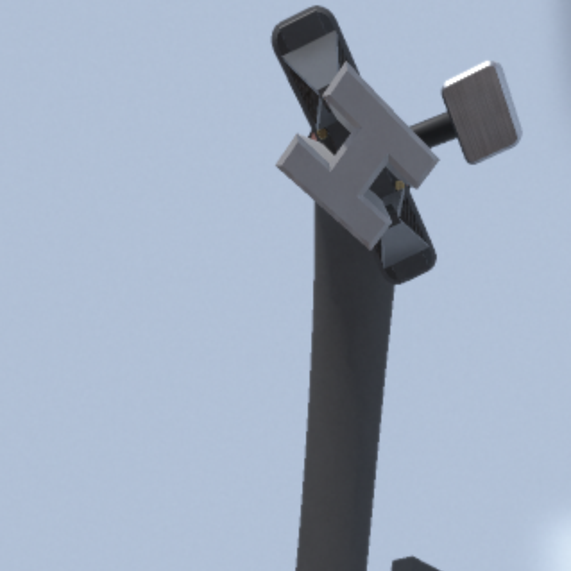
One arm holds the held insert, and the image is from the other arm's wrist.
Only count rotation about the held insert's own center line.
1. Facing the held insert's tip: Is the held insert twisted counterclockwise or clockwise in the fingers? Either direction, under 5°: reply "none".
Counterclockwise
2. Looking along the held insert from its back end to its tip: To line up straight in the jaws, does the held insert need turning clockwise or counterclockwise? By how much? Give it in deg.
24.7° counterclockwise
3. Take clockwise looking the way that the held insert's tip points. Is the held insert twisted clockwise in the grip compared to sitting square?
Yes
